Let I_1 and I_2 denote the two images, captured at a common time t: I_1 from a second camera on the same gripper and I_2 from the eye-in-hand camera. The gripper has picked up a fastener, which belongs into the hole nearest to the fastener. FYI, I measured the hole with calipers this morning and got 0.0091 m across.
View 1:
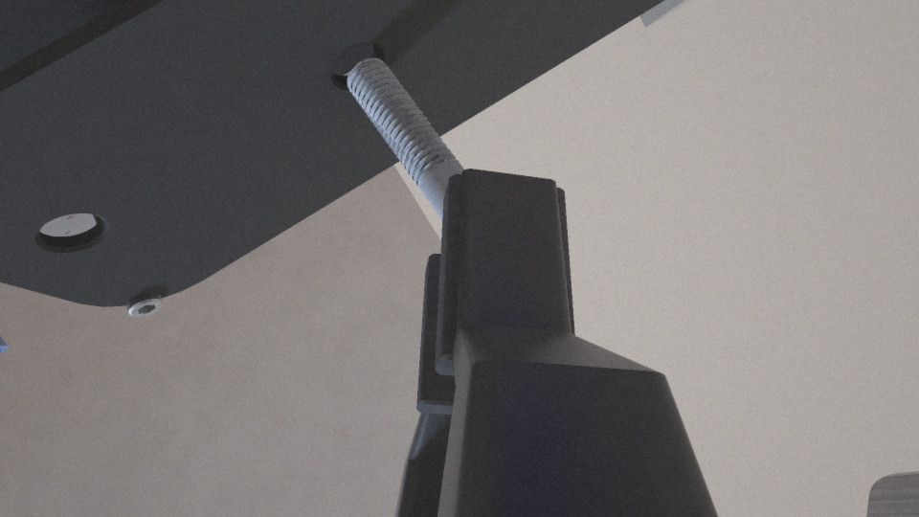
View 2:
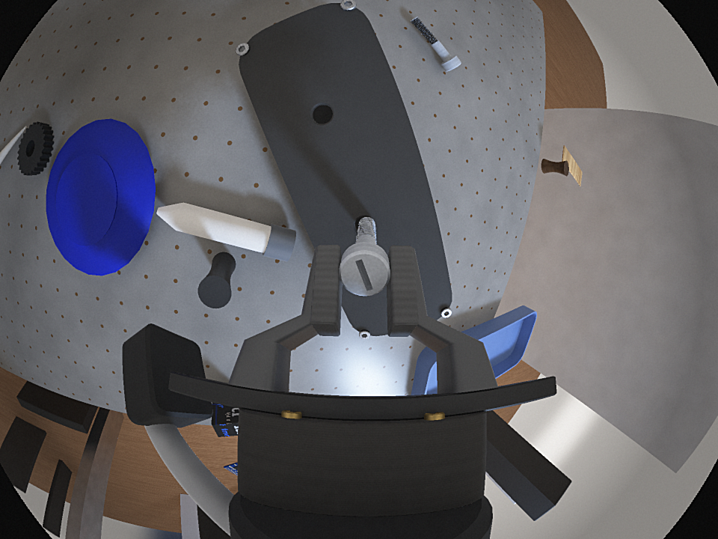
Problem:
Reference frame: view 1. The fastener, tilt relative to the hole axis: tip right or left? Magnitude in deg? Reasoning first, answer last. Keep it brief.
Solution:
Tip at [366, 75]
20 mm back along its center line: [425, 156]
If it were straight, that would be at [423, 159]
The difference has a component of 3.6 px right
At about 6.07 px/mm, that's 3.6 / 6.07 = 0.6 mm
Its back end leans asin(0.6 / 20) = 2° that way, so its tip points left
So: 2 degrees left
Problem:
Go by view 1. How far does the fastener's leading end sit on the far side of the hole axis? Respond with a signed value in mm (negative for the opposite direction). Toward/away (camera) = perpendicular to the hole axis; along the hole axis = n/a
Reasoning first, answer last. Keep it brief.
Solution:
View 1: tip at [366, 75], hole at [358, 66]
View 2: tip at [367, 224], hole at [364, 225]
Let g be the gap along the axis, d the offset away from view 1's camera, and s the offset to the right in view 1
s ≈ 0.3 mm
In view 1 it looks 1.9 mm out along the axis: 0.77 g + 0.64 d = 1.9
In view 2 it looks 1.2 mm across the axis (right is positive): 0.91 d - 0.42 s = 1.2
Solving: g = 1.3 mm, d = 1.5 mm
So: 1.5
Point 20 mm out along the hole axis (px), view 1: [415, 151]
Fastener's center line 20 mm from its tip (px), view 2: [366, 239]
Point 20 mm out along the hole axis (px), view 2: [364, 241]
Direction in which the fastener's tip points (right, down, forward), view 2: [0.05, -0.47, 0.88]
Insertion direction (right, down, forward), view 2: [0.02, -0.49, 0.87]
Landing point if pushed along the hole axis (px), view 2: [366, 223]
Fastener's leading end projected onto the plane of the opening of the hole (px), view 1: [362, 70]
